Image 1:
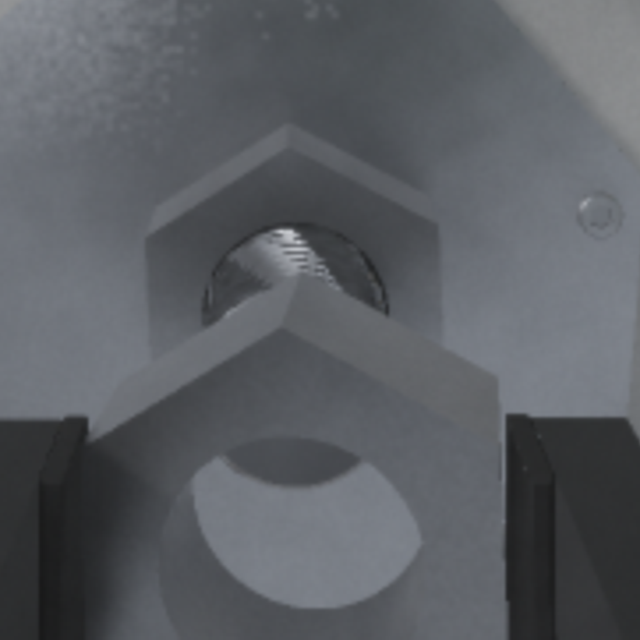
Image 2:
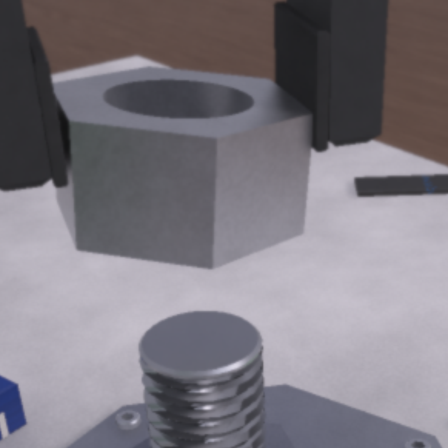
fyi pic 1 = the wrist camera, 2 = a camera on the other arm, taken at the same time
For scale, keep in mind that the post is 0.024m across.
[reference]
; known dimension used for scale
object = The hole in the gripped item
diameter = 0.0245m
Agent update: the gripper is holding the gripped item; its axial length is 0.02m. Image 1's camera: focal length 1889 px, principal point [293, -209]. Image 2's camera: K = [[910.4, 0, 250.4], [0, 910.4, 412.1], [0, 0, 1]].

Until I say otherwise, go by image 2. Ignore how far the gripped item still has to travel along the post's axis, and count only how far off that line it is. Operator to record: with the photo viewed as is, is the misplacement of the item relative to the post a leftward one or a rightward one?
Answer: Leftward
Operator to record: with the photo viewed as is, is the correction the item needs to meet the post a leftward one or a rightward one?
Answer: Rightward
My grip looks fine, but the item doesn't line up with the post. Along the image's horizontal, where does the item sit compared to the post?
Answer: To the left of it.
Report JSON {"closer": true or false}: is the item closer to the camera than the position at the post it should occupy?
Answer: {"closer": false}
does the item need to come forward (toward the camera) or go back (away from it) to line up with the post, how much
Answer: forward, 2.7 mm
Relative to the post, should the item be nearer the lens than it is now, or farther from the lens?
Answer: Nearer
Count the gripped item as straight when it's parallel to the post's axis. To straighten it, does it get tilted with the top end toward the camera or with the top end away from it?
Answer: Top toward
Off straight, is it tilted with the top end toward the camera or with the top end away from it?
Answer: Top away
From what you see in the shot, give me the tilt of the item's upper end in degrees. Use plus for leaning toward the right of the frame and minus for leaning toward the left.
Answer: 5°
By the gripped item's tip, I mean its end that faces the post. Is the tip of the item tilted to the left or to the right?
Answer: The tip is tilted to the left.
